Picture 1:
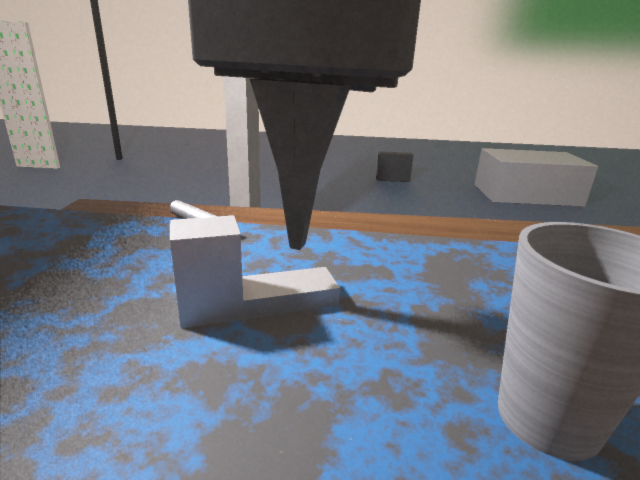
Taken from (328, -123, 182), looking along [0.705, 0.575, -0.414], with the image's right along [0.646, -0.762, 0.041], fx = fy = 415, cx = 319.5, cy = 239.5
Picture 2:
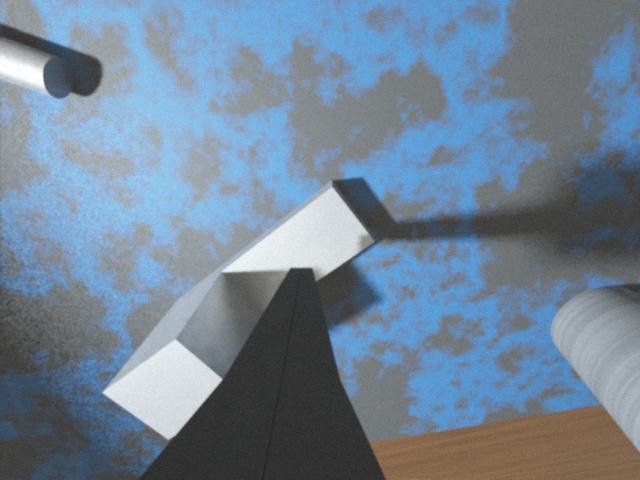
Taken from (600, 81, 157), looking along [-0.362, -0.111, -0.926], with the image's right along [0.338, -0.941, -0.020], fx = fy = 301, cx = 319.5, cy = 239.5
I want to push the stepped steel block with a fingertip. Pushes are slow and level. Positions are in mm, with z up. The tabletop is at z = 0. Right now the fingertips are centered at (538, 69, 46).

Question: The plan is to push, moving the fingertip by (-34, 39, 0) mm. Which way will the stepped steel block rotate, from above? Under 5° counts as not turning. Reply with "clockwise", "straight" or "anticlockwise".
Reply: anticlockwise

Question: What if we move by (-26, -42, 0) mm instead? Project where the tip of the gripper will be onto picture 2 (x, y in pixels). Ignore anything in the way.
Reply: (369, 350)

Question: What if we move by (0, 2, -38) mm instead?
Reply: (304, 241)
